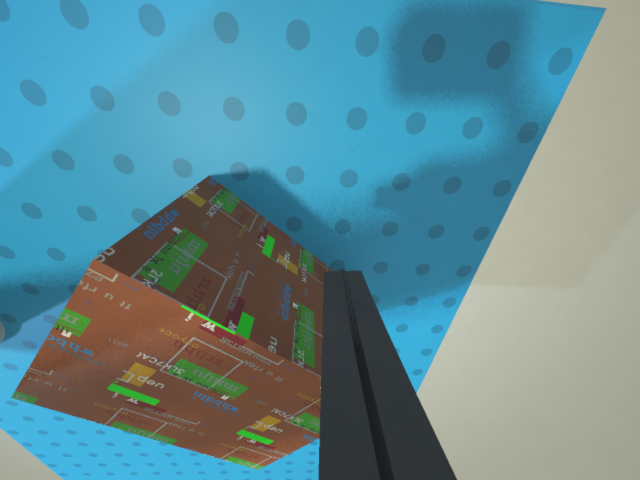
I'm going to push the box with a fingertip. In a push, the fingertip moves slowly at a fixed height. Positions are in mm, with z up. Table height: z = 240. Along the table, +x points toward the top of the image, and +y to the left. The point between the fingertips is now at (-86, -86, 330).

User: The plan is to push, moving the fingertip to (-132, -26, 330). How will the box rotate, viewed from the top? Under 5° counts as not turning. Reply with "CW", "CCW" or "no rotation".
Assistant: CCW

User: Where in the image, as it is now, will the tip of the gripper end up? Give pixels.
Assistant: (210, 361)

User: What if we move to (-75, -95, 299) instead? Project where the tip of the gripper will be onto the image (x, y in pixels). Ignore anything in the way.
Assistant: (353, 222)

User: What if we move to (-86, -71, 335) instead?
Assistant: (301, 292)

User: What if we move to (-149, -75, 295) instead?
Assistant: (314, 323)

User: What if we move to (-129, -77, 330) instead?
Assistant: (319, 354)

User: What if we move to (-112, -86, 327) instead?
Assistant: (338, 324)

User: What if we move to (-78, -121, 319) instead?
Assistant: (424, 247)

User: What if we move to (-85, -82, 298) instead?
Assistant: (326, 239)

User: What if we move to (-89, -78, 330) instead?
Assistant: (320, 289)
